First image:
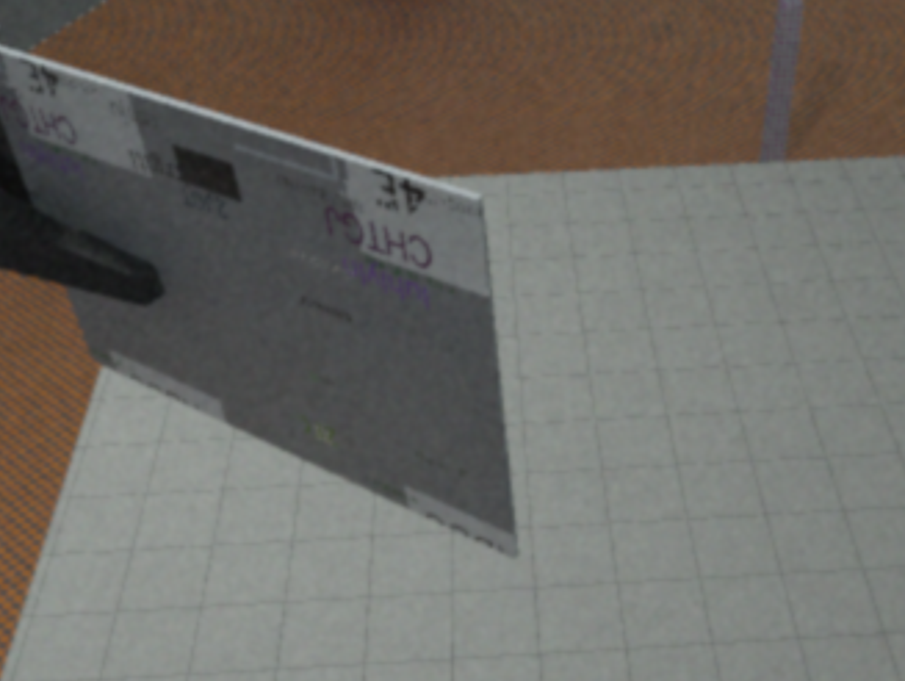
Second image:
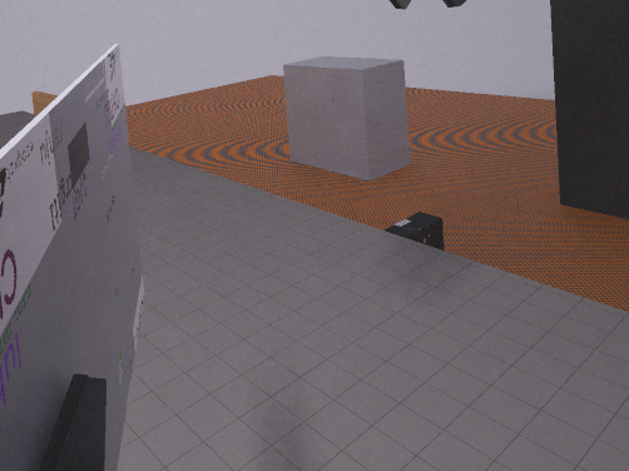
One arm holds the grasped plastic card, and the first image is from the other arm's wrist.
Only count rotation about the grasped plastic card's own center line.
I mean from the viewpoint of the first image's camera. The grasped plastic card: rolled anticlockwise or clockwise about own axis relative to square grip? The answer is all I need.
Clockwise
